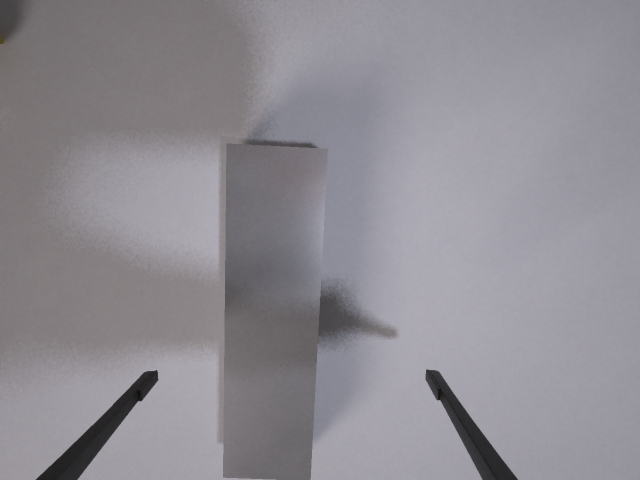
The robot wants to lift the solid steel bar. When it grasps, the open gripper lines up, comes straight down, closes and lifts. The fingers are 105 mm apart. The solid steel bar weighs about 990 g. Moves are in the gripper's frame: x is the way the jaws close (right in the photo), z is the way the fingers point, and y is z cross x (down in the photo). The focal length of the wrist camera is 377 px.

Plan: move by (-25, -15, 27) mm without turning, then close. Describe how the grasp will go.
It's held firmly, and lifts cleanly.
